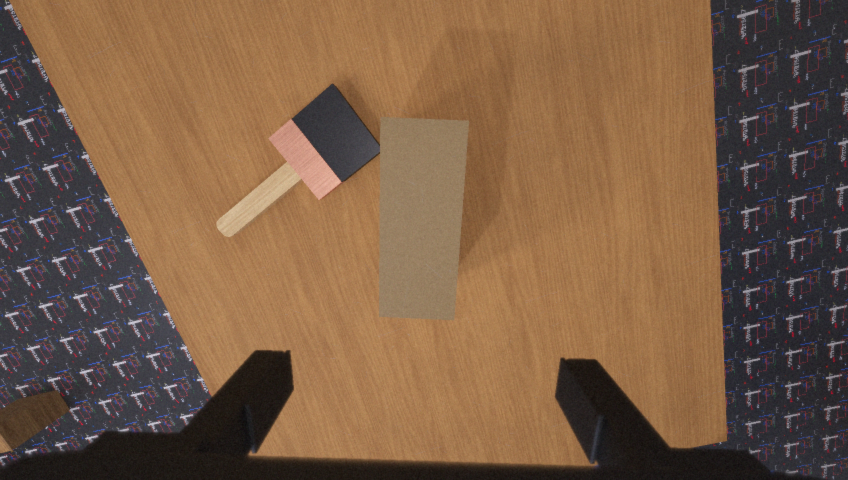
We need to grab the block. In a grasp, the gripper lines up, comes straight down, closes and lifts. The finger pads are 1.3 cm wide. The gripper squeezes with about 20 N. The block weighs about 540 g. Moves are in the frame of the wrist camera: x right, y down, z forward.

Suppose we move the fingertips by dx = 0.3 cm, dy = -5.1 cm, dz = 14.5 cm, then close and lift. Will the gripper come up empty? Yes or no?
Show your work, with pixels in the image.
Open fingertips: (377, 221) and (478, 223)
Their height above the table: 5.5 cm
Way in: clear.
The fingers overlap it by 2.2 cm from their tips.
Width at the pads: 5.5 cm
Once gripped, the pads press on it head-on.
Weight: about 540 g
Center of mass: (421, 216), 0.2 cm horizontally from the middle of where it's gripped
The pads can hold that.
Answer: No

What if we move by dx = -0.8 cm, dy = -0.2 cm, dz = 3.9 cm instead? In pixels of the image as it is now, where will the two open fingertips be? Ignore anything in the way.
(311, 325) and (496, 330)

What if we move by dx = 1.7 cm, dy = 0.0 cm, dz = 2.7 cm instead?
(367, 340) and (571, 345)
